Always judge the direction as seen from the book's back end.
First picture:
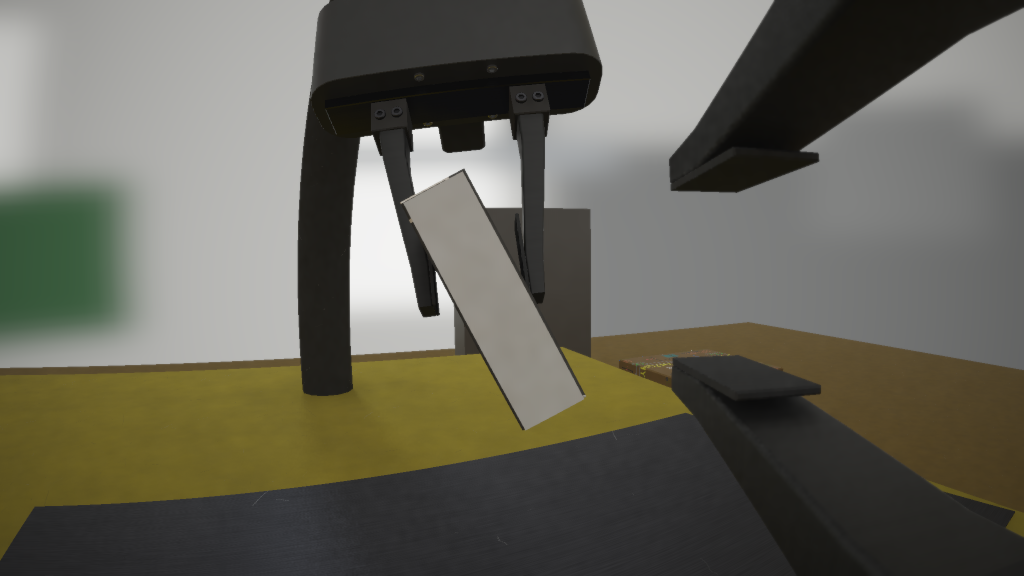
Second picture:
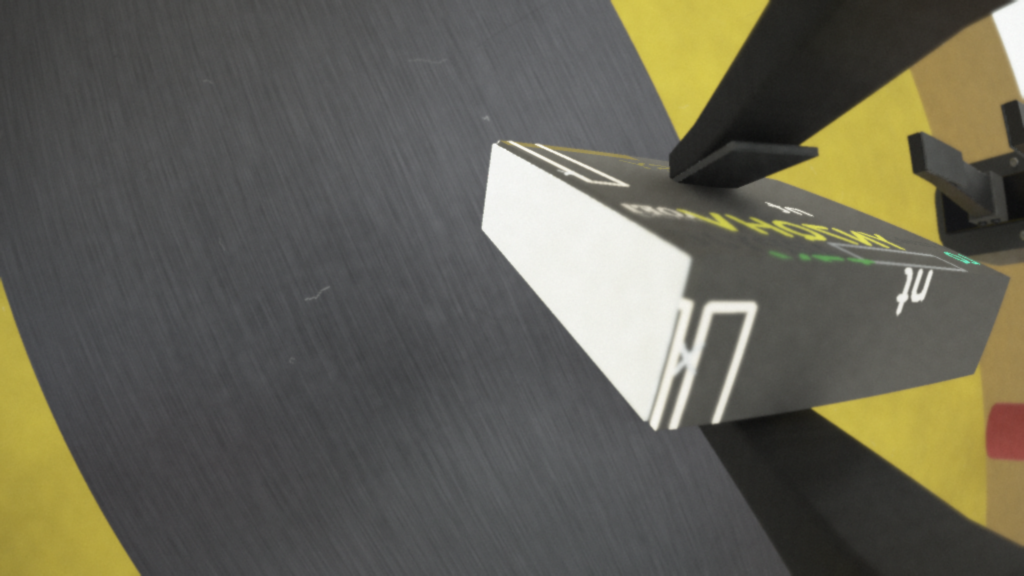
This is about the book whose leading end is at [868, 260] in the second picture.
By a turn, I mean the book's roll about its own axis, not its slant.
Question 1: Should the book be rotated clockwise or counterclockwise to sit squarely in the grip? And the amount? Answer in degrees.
21 degrees counterclockwise

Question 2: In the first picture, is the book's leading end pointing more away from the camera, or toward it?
toward
